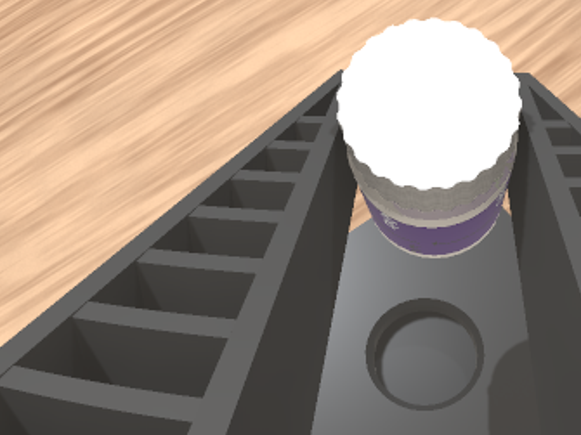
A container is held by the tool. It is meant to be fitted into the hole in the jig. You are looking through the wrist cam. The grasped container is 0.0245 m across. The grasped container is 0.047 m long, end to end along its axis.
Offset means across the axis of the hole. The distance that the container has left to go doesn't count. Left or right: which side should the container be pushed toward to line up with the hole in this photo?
left
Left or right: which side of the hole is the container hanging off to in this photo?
right
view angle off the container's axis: 15°
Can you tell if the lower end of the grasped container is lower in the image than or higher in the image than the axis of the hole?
higher
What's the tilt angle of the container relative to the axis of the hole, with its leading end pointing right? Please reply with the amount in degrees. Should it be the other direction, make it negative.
+1
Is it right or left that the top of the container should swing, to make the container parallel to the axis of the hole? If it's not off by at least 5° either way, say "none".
none
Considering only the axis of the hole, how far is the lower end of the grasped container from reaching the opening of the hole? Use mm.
Can't tell exactly from nearly end-on: probably 60 to 82 mm. A side view would help.
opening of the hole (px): (424,353)
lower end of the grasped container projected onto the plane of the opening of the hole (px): (435,292)
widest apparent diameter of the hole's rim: 106 px
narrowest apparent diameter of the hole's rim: 100 px
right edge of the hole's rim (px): (477,352)
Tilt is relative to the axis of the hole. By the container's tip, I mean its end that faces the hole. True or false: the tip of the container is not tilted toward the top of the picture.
False
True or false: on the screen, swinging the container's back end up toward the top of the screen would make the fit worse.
False
